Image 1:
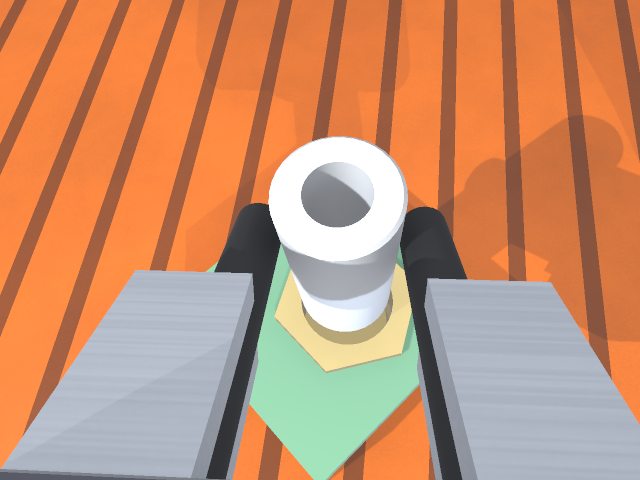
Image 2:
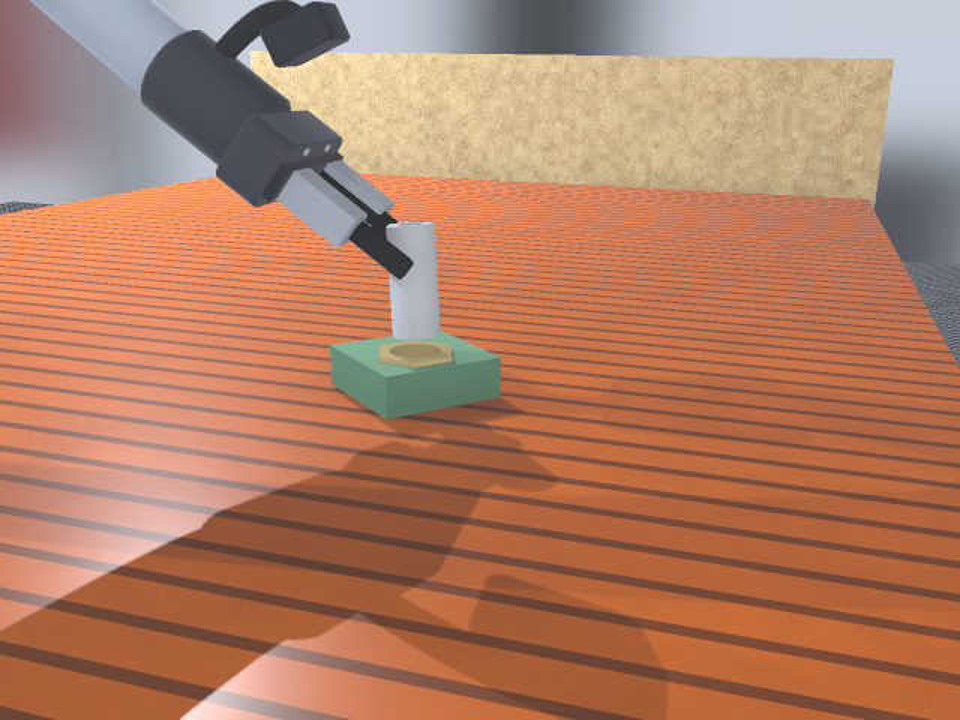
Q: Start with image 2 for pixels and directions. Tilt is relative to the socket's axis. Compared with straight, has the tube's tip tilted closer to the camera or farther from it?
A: Closer to the camera.

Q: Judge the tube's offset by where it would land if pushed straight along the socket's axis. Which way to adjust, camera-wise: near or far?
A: Near.

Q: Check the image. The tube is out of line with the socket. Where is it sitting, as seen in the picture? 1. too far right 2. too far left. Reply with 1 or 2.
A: 1

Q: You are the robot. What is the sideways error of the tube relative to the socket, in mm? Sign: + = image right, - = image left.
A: +0.8 mm

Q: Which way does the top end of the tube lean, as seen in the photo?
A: Left

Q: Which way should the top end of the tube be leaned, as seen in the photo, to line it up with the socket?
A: Right

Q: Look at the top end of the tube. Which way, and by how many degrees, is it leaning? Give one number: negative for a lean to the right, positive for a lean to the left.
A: +3°
